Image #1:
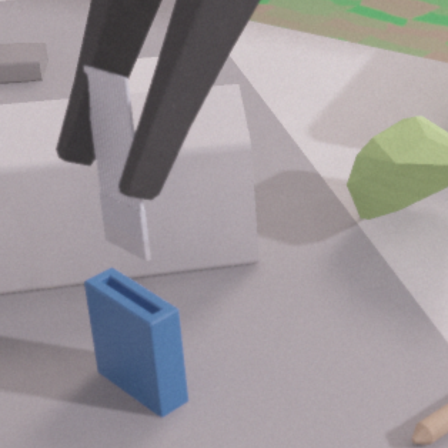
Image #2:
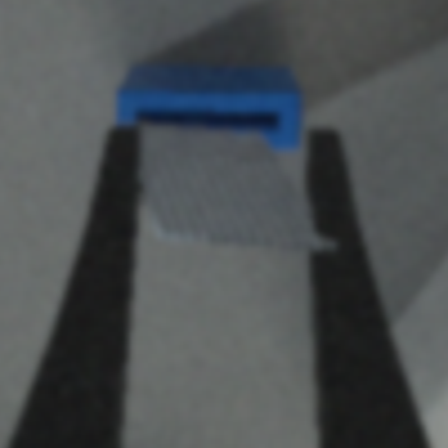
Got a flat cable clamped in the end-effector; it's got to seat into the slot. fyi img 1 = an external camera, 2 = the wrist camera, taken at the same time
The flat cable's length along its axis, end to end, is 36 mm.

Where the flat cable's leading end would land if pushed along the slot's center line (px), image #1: [134, 298]
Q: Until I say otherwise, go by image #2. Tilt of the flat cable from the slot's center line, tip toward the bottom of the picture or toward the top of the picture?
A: Up
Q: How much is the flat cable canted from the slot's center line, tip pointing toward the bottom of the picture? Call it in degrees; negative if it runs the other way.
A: -7
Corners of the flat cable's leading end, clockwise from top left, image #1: [105, 240], [110, 238], [151, 259], [146, 261]
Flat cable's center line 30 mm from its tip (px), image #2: [237, 221]
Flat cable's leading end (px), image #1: [127, 249]
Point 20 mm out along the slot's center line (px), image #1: [119, 209]
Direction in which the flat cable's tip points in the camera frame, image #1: [0.04, 0.96, 0.28]
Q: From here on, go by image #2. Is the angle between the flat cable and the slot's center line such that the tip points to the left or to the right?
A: Left
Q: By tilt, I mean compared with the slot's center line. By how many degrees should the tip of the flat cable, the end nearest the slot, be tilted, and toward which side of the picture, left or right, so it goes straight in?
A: 10° to the right
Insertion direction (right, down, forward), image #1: [-0.02, 0.89, 0.46]
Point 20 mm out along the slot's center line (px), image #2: [206, 149]
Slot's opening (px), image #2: [208, 119]
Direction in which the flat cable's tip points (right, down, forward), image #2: [-0.17, -0.19, 0.97]
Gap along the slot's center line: 11.7 mm
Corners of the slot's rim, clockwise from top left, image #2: [137, 110], [280, 112], [280, 128], [137, 127]
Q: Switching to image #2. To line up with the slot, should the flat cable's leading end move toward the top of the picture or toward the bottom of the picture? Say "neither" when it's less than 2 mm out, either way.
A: neither
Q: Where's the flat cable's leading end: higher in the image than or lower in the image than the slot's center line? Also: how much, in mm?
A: Higher, 0.5 mm
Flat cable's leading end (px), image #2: [191, 132]
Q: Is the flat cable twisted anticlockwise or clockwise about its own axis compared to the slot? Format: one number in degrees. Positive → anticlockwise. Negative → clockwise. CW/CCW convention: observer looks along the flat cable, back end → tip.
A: -6
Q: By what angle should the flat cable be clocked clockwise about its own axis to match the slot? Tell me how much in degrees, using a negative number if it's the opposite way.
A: -6
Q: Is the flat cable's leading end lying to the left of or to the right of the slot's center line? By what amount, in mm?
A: Left, 1.8 mm
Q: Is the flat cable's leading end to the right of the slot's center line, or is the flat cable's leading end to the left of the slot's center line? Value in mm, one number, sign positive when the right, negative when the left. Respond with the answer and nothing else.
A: -1.8
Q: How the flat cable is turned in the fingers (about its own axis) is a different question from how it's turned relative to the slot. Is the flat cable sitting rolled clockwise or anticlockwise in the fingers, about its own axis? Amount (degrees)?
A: Clockwise, 7°
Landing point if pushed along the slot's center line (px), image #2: [193, 115]
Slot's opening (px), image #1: [130, 294]
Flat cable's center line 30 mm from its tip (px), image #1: [109, 101]
